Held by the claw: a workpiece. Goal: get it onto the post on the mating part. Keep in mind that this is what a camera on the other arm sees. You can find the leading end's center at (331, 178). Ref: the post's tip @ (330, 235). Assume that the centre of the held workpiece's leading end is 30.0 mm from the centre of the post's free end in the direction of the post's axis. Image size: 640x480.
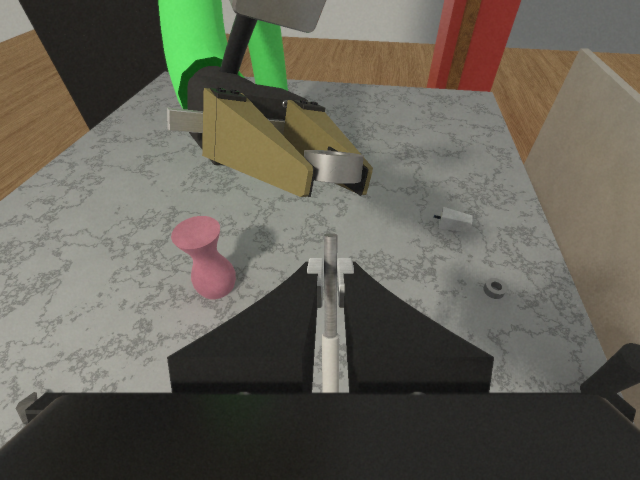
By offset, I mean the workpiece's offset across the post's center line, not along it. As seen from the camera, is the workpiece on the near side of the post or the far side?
near
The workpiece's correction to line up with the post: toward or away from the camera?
Away
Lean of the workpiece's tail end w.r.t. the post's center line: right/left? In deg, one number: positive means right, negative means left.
5
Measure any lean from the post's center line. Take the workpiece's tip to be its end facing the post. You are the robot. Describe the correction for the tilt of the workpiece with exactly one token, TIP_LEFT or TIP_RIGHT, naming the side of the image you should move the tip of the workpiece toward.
TIP_RIGHT
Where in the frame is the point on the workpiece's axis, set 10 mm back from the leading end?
(333, 157)
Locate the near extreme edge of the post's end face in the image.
(330, 236)
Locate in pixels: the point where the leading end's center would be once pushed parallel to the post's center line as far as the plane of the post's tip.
(331, 237)
